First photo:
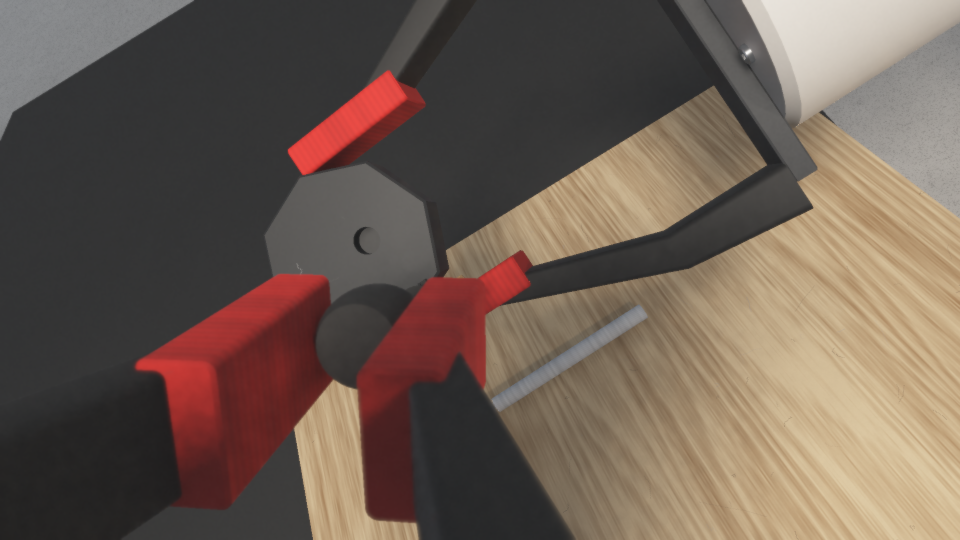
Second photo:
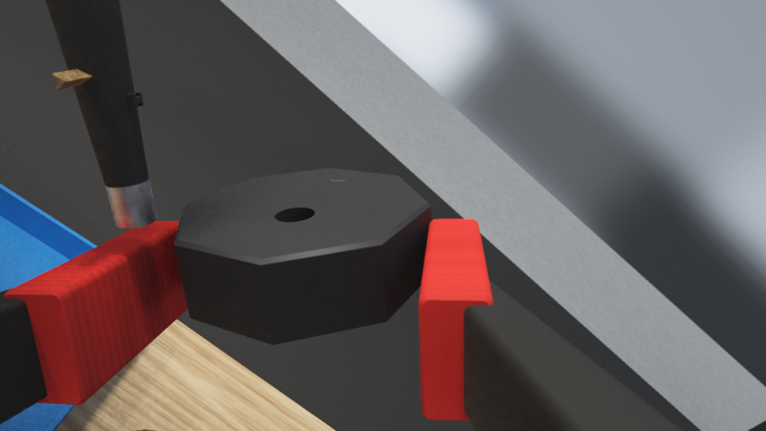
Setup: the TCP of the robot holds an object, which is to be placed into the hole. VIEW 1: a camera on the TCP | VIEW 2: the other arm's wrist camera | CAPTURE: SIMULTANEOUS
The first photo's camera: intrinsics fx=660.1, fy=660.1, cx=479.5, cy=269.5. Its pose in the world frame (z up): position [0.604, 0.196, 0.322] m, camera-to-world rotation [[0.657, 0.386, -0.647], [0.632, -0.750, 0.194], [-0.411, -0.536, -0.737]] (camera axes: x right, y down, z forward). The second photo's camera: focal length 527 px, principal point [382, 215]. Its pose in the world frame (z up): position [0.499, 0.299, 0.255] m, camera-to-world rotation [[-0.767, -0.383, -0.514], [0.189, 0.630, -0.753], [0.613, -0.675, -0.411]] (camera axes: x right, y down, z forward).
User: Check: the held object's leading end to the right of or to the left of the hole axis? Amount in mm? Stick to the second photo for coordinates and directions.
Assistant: 27.8 mm left

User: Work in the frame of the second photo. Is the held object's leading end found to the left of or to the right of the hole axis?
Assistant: left
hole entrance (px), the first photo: [366, 240]
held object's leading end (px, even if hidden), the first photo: [449, 291]
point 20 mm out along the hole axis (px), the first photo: [343, 242]
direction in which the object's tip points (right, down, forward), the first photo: [0.12, -0.07, 0.99]
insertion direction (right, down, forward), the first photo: [0.12, -0.07, 0.99]
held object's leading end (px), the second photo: [137, 221]
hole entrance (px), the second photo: [294, 214]
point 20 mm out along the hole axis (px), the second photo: [282, 111]
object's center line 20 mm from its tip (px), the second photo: [109, 108]
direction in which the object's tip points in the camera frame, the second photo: [0.05, 0.93, 0.36]
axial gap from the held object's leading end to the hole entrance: 3.8 mm
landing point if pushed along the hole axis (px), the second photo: [141, 241]
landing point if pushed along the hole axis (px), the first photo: [451, 289]

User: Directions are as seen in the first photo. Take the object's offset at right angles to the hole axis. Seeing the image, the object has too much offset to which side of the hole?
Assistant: The right

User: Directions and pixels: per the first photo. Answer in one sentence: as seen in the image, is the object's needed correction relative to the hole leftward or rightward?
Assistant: Its needed correction is leftward.
